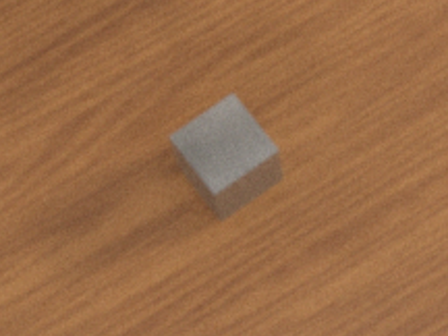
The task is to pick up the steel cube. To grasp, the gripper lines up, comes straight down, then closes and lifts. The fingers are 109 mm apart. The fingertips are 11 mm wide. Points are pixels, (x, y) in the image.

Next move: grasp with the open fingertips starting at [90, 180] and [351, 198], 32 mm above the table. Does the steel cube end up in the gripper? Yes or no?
No
